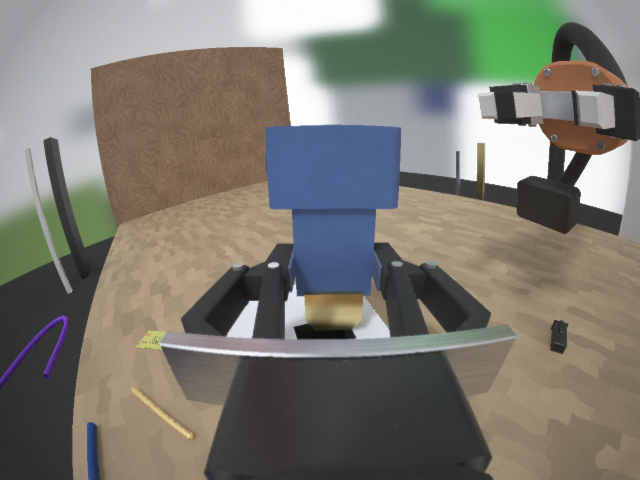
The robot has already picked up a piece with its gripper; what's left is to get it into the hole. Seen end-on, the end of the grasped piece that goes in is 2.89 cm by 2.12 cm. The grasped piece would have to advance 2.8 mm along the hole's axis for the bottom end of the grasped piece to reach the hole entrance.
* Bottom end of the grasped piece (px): [332, 322]
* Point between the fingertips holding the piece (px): [333, 253]
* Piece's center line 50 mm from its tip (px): [333, 238]
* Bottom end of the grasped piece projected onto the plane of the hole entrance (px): [333, 325]
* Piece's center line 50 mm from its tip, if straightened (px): [323, 239]

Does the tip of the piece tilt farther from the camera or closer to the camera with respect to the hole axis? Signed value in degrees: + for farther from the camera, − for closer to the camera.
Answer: -0.7

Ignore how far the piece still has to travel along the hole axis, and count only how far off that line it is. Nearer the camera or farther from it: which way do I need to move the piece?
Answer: Nearer the camera.

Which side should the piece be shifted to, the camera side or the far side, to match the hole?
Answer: The camera side, 4.8 mm.

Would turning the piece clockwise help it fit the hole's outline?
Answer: No.
